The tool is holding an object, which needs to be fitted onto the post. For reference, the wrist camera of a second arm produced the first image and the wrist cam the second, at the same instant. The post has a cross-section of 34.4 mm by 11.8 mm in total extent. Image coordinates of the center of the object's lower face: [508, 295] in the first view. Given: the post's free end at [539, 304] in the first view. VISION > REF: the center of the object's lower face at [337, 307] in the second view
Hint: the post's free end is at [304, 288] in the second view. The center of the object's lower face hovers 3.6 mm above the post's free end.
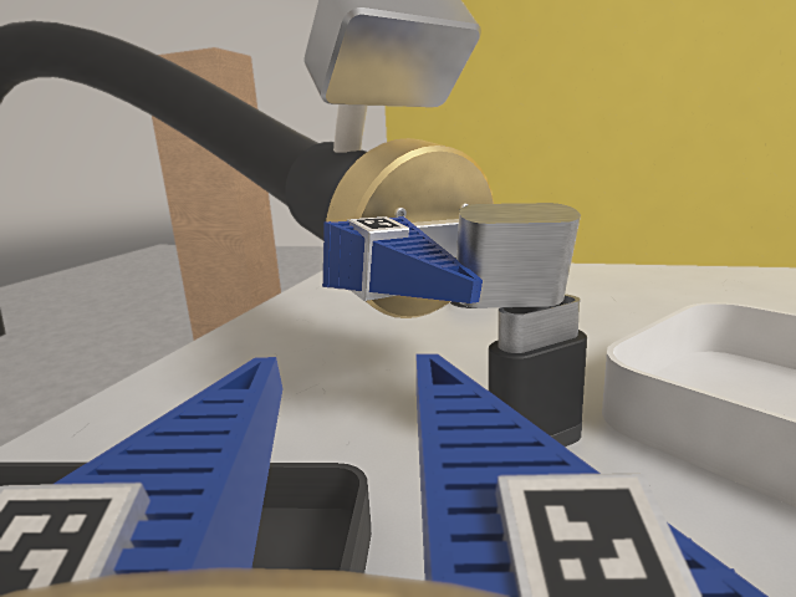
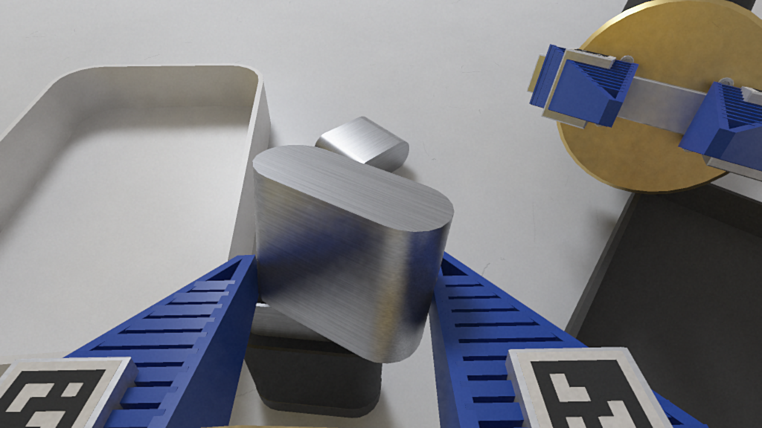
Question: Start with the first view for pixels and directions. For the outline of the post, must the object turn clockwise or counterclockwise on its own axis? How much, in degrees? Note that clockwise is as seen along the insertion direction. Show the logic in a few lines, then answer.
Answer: Across its bottom, its midline runs from [454, 296] to [562, 294]
Matched to the post, that would run from [463, 308] to [549, 282]
So it's rolled about 25° clockwise
=> 25° counterclockwise
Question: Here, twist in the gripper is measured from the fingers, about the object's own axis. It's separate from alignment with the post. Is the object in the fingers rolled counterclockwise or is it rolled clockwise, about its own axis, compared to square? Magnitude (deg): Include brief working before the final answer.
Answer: Across its bottom, its midline runs from [454, 296] to [562, 294]
Square in the fingers, that would run from [465, 310] to [547, 281]
So it's rolled about 29° clockwise
=> 29° clockwise
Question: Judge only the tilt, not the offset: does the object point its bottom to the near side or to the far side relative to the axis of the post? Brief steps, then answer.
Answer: If it were straight, the object would be seen about 73° from end-on
It's seen about 60° from end-on
Its tail end leans 73 - 60 = 13° to the near side, so its bottom points to the far side
=> far side
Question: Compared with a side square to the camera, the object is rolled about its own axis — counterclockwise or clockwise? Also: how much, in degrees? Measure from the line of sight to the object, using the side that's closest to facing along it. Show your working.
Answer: Across its bottom, its midline runs from [454, 296] to [562, 294]
Square to the camera, that would run from [454, 288] to [564, 302]
So it's rolled about 17° counterclockwise
=> 17° counterclockwise
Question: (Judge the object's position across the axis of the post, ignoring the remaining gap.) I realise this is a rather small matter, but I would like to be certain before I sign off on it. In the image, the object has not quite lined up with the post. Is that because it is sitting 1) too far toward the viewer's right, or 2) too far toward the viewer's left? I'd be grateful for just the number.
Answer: 2
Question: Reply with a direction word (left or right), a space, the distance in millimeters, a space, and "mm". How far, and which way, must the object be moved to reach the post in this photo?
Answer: right 11.3 mm
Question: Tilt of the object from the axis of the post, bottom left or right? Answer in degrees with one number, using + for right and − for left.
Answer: -6
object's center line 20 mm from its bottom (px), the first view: [515, 245]
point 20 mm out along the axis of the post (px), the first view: [541, 250]
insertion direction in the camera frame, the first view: [0.05, 0.95, 0.31]
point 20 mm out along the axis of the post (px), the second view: [295, 233]
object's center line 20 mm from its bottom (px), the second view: [344, 234]
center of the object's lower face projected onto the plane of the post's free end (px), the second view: [338, 315]
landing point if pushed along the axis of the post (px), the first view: [508, 304]
